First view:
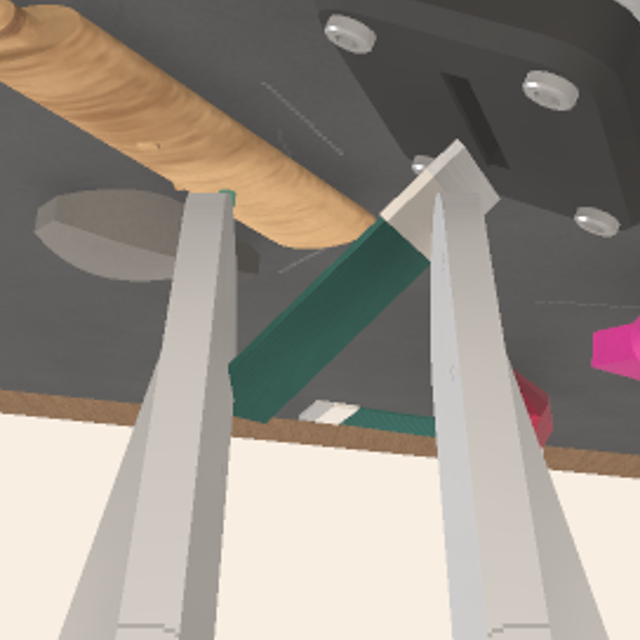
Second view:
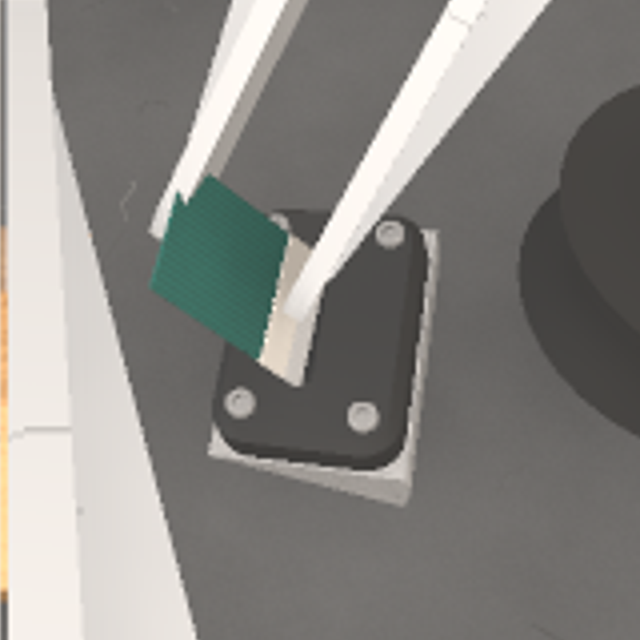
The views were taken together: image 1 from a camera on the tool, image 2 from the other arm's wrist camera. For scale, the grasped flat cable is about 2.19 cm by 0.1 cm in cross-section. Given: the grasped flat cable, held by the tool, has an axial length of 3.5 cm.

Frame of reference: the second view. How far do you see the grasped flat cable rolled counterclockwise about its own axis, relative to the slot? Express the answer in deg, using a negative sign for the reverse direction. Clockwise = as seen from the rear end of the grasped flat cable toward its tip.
-6
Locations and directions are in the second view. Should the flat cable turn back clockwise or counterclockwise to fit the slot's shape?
counterclockwise
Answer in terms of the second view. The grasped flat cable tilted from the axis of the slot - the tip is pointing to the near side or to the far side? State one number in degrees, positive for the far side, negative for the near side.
-8
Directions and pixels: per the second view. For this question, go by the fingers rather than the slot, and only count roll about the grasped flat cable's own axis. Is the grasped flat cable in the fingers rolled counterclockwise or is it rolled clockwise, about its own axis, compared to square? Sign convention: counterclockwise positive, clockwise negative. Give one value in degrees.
22
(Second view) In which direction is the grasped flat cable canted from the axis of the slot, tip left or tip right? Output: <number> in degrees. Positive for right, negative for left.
25
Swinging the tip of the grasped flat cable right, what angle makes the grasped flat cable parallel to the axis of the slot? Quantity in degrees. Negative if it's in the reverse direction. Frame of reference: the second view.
-25
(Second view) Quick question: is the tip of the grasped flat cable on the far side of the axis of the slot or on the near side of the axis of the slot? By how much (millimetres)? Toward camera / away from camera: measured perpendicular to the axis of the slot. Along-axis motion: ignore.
Near side, 3.3 mm
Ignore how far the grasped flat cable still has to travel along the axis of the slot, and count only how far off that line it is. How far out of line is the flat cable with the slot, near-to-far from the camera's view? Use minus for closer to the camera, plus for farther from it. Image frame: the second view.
-3.3 mm
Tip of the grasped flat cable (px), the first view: (480, 171)
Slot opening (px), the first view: (478, 126)
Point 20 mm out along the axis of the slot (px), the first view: (400, 310)
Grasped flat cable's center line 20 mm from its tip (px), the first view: (337, 309)
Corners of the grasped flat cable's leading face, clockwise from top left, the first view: (456, 138), (464, 146), (500, 199), (493, 192)
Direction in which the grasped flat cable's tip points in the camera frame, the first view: [0.71, -0.70, -0.06]
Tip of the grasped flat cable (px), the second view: (312, 323)
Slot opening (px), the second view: (313, 316)
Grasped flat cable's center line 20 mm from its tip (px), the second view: (233, 267)
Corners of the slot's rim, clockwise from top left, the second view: (317, 255), (331, 256), (309, 380), (295, 378)
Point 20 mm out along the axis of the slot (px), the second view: (289, 249)
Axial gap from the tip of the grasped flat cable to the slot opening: 3.4 mm
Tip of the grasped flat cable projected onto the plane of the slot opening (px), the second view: (316, 333)
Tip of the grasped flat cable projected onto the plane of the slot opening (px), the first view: (492, 141)
